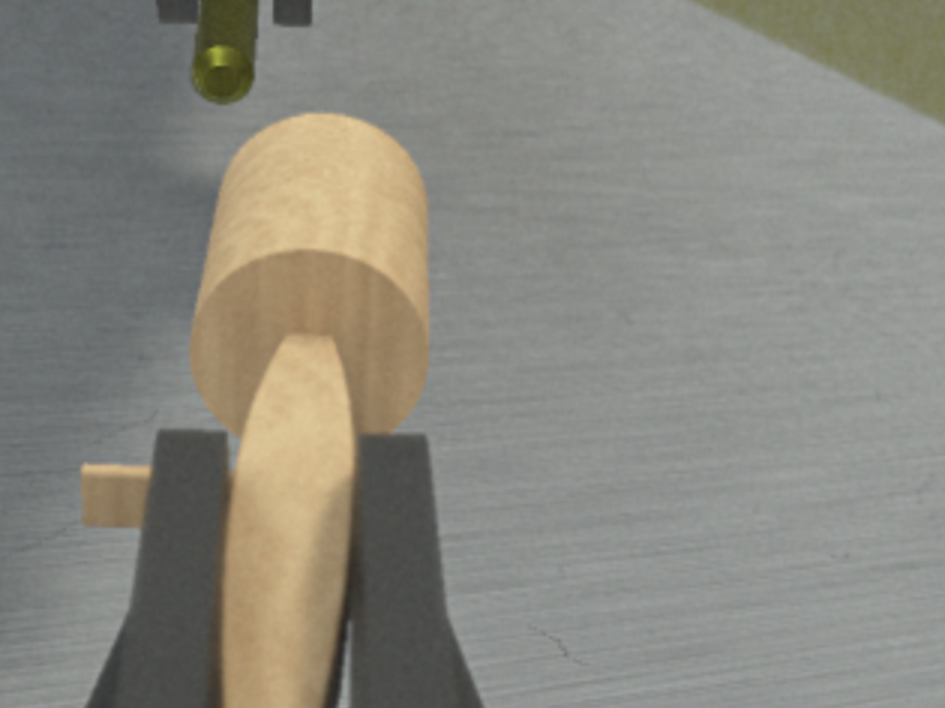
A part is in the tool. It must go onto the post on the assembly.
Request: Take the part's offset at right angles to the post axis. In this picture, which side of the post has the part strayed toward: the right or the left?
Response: It has strayed toward the right.
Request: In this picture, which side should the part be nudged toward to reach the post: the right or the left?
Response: It should be nudged toward the left.
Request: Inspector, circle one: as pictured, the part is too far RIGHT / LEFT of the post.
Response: Right
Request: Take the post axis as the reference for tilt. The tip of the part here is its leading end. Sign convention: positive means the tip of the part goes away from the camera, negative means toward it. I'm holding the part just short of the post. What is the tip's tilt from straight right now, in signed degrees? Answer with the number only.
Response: 2
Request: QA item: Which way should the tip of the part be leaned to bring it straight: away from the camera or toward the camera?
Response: The tip should be leaned 2° toward the camera.
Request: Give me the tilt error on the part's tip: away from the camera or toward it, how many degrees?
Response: Away from the camera, 2°
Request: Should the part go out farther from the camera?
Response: No
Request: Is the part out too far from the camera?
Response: Yes
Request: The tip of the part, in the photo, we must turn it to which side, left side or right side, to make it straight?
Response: left
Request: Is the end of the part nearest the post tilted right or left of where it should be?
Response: right
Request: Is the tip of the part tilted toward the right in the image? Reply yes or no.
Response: yes
